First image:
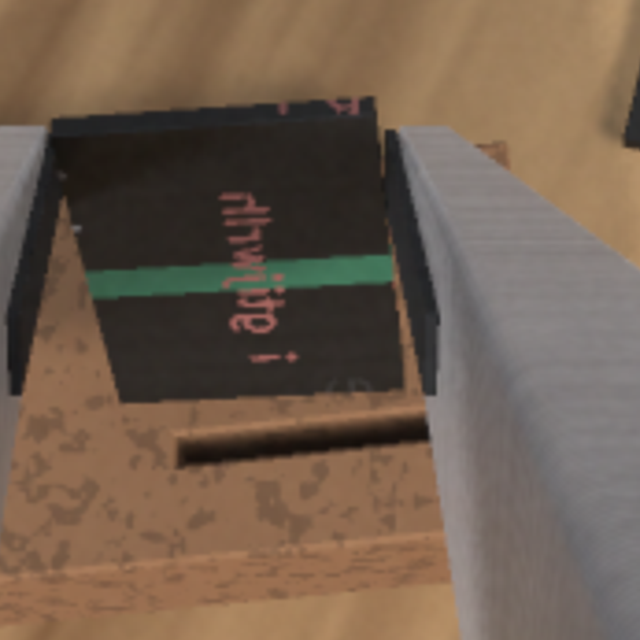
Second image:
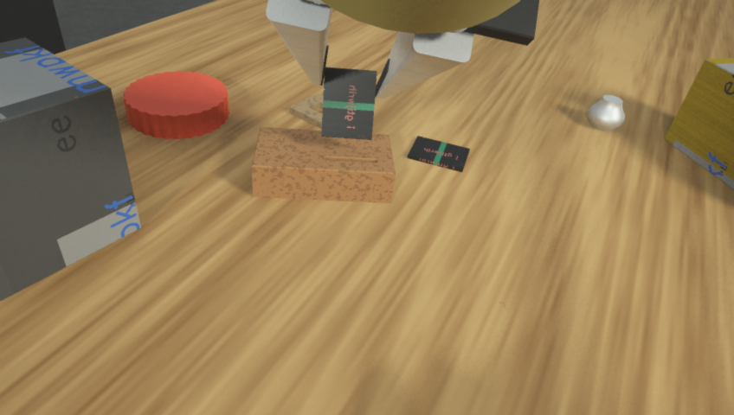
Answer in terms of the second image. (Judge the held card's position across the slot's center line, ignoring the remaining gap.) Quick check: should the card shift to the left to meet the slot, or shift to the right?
It should shift to the right.

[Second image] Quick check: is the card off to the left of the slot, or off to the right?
It's off to the left.

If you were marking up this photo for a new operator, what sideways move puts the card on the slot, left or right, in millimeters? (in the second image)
Right, 3.4 mm

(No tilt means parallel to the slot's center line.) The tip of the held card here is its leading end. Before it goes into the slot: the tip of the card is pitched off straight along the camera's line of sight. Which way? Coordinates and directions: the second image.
Toward the lens

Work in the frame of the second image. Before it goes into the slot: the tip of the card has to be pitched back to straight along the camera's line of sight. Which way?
Away from the lens

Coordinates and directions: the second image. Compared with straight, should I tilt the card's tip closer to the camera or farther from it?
Farther from the camera.

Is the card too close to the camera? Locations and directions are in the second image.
No.

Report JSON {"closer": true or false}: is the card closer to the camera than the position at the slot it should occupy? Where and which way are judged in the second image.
{"closer": false}

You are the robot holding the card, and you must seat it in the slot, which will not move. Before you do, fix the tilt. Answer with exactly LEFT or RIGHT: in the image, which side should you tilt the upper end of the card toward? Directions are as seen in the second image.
RIGHT

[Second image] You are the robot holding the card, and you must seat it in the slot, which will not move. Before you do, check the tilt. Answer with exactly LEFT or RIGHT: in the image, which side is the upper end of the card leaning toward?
LEFT

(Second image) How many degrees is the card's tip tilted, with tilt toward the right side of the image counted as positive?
2°
